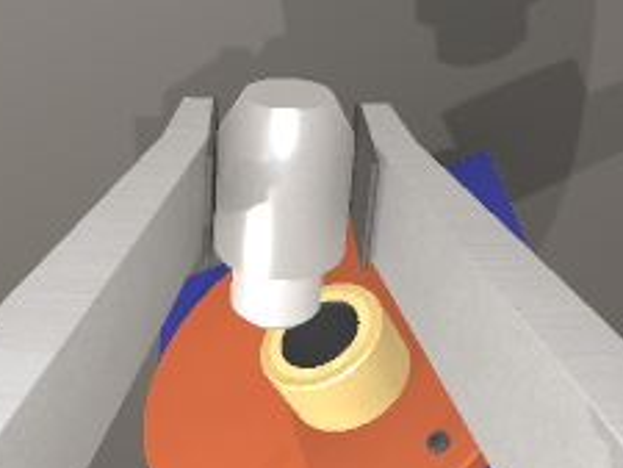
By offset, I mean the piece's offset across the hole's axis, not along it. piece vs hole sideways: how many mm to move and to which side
4 mm, right
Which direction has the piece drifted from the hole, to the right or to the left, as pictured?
It has drifted to the left.
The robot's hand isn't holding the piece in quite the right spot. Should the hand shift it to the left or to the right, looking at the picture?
It should shift it to the right.
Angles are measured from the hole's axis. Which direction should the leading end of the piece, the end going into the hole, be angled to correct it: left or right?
right
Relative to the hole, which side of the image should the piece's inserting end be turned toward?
Right
